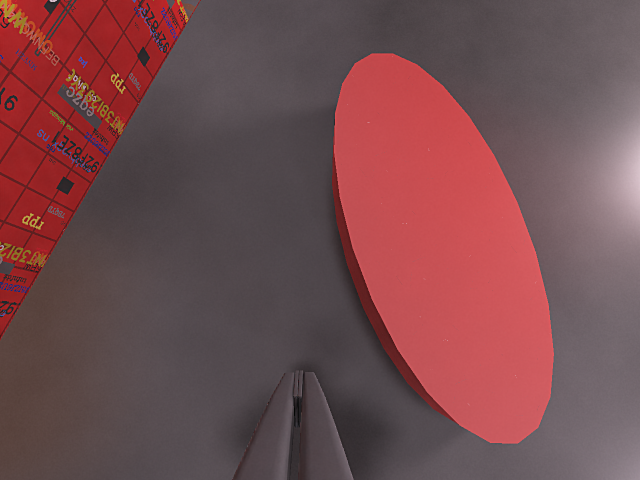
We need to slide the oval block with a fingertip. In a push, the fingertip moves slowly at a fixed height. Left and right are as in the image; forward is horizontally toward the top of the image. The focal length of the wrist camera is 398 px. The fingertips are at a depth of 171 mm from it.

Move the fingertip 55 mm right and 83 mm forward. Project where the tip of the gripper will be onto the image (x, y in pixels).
(416, 202)

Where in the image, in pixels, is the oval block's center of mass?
(424, 235)

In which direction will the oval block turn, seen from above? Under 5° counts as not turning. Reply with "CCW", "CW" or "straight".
CW
